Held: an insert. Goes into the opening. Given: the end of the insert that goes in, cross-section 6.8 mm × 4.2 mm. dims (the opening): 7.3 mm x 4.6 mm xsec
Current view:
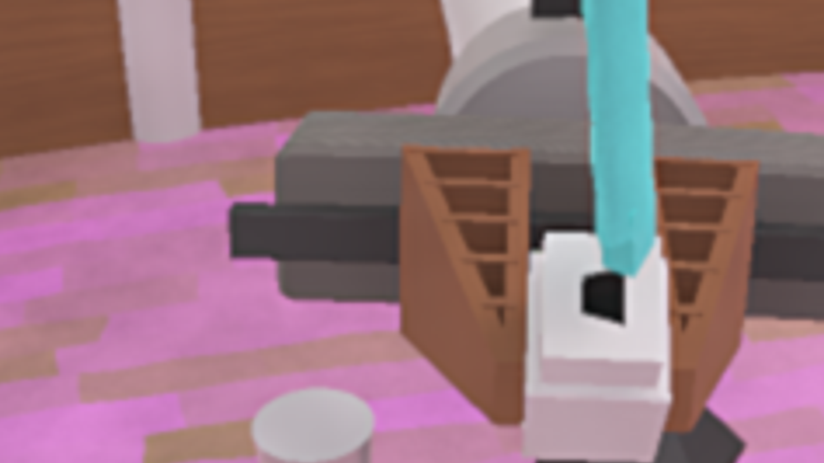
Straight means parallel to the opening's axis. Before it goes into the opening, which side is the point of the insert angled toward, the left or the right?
It's angled toward the right.

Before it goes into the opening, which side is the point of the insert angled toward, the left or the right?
It's angled toward the right.

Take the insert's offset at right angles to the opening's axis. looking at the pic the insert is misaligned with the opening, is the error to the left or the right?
to the right

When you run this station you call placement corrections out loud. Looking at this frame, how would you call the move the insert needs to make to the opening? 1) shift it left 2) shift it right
1

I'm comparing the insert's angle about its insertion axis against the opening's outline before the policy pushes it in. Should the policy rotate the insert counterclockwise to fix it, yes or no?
Yes.

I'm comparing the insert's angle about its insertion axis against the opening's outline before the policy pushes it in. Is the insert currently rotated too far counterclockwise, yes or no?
No.

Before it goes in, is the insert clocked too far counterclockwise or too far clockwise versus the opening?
clockwise

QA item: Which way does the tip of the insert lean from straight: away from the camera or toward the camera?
The tip leans 21° toward the camera.

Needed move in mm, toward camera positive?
2 mm

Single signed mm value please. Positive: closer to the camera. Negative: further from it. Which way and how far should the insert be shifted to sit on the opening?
2
